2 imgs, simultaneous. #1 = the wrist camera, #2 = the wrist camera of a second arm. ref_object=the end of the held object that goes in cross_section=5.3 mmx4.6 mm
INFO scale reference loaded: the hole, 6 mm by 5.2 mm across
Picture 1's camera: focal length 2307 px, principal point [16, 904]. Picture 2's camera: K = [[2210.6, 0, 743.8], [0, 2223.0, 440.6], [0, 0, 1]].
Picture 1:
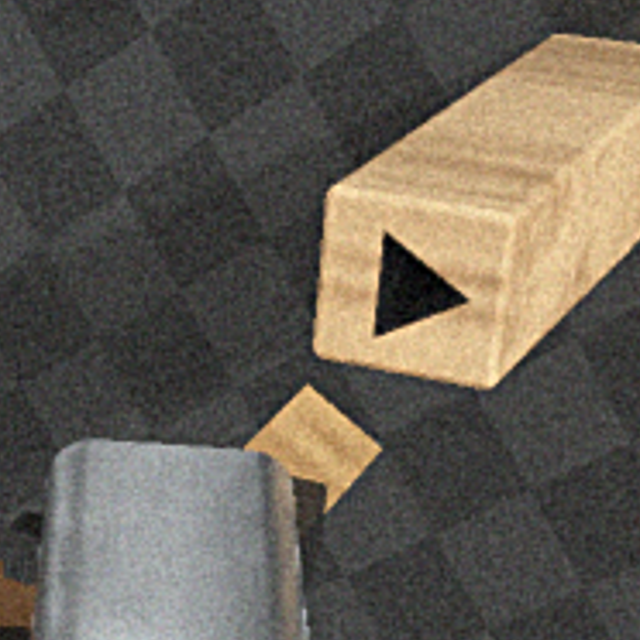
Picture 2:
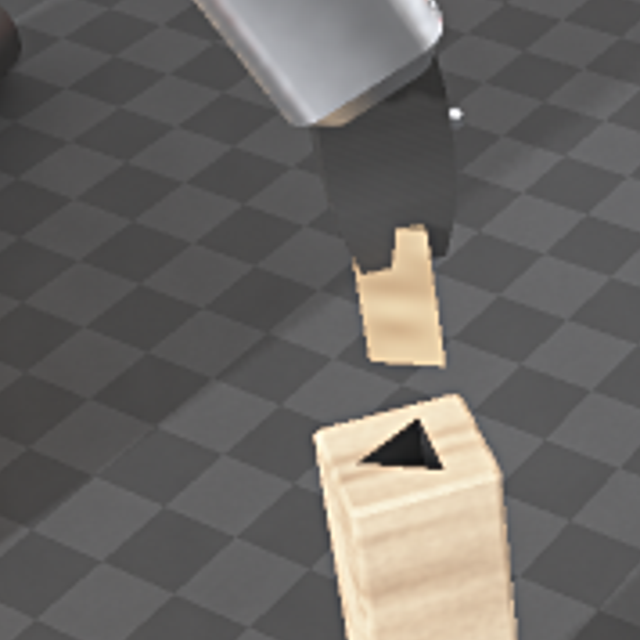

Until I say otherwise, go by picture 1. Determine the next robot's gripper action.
Swing the held object's rear end 4° toward the top of the picture, pivoting on its tip. Turn it 3° counterclockwise, as seen from its rear end. Move the held object 3.2 mm right and 8.2 mm toward the top of the picture. Then guide it straight in.
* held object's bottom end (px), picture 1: [329, 434]
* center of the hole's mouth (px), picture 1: [409, 290]
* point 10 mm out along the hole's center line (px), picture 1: [338, 349]
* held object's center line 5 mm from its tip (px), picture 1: [294, 472]
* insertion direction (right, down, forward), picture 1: [0.47, -0.49, 0.73]
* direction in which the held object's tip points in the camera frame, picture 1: [0.47, -0.55, 0.69]
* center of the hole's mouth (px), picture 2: [406, 450]
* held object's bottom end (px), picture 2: [413, 351]
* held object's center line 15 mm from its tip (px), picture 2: [385, 159]
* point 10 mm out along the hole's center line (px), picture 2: [390, 329]
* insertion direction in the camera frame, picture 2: [0.00, 0.76, 0.65]
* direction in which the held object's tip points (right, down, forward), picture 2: [0.03, 0.80, 0.60]
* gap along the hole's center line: 1.4 mm
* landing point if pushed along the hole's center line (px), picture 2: [415, 367]
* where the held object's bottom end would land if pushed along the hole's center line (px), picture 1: [339, 426]
